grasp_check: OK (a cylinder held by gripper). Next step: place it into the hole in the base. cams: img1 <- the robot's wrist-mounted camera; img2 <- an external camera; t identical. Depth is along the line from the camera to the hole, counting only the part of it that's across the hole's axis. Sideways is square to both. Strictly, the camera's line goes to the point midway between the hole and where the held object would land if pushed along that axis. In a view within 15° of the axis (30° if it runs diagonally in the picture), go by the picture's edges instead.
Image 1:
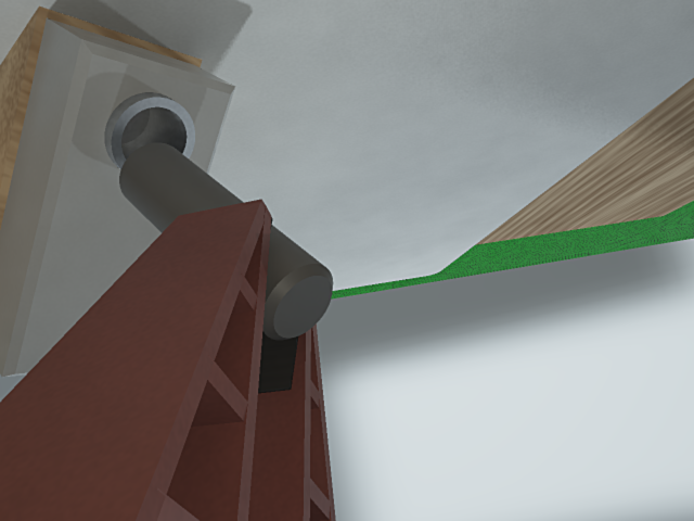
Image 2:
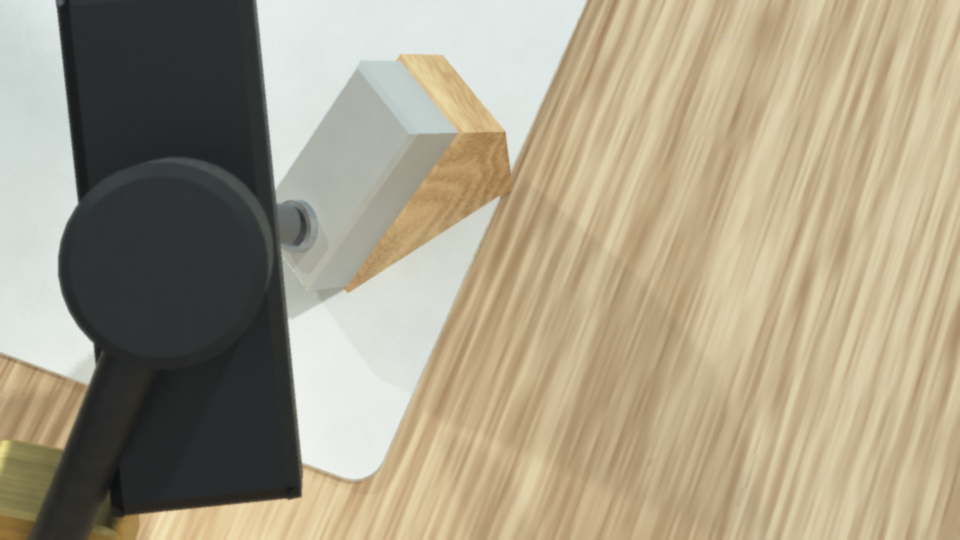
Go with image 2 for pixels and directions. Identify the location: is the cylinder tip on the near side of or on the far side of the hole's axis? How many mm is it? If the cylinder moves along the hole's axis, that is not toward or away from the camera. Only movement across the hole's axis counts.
near side, 5 mm

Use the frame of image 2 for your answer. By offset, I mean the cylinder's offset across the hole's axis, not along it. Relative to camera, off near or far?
Near

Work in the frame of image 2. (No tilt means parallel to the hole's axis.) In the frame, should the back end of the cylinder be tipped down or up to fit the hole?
down

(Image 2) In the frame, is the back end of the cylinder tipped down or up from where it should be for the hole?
up

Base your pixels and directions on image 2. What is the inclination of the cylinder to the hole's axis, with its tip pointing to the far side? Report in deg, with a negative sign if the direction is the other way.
0
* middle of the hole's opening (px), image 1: (155,140)
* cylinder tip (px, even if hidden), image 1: (150,172)
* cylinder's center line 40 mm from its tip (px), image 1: (271,278)
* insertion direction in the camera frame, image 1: [-0.65, -0.44, 0.62]
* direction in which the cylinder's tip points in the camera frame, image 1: [-0.66, -0.49, 0.57]
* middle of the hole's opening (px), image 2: (291,226)
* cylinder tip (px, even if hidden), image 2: (288,224)
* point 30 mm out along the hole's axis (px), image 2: (224,231)
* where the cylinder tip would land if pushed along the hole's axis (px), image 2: (303,222)
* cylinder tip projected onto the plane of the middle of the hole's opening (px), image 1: (135,160)
